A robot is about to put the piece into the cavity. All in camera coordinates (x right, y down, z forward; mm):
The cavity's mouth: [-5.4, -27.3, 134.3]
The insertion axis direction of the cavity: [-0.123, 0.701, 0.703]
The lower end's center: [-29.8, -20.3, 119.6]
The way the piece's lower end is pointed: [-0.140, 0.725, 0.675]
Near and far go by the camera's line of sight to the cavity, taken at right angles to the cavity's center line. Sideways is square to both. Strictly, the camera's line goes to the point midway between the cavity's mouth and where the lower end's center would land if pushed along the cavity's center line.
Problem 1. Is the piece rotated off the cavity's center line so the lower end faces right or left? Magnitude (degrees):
1° left
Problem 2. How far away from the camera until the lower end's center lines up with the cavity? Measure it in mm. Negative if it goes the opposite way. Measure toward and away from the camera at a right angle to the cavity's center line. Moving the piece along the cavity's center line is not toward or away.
13.3
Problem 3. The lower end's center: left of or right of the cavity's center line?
Left
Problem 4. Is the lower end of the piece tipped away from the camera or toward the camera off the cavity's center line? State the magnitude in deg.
2° toward
